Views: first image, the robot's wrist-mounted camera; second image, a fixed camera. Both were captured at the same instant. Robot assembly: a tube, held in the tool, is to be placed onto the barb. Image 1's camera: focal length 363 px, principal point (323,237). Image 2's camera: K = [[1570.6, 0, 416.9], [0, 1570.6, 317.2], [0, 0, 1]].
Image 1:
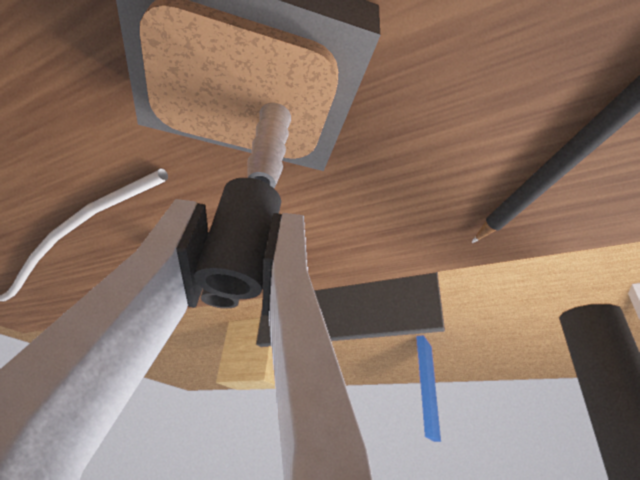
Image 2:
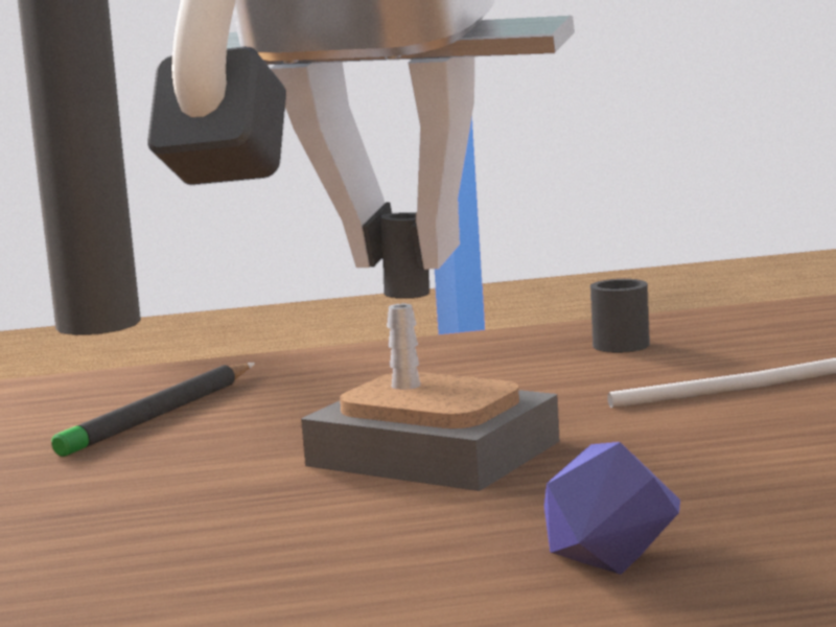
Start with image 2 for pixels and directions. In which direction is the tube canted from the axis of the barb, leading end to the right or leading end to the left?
Left
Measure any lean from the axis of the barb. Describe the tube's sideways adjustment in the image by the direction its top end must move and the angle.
Left, 2°
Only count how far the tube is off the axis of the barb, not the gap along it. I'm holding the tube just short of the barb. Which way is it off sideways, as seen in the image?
Right.
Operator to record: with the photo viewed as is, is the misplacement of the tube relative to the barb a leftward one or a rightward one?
Rightward
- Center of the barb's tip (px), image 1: (261,182)
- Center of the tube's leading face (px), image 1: (252,196)
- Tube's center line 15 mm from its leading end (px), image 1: (239,243)
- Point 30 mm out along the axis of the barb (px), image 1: (240,282)
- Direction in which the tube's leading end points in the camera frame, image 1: [0.11, -0.83, 0.55]
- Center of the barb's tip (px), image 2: (400,306)
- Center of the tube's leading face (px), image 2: (406,294)
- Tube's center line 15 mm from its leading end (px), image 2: (405,249)
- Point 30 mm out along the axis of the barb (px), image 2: (394,217)
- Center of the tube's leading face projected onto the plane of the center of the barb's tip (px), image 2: (407,305)
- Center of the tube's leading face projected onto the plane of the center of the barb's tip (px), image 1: (255,185)
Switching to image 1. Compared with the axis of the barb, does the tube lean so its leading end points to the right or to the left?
Right
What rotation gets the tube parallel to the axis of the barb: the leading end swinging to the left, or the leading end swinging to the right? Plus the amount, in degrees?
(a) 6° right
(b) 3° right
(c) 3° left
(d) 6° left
c
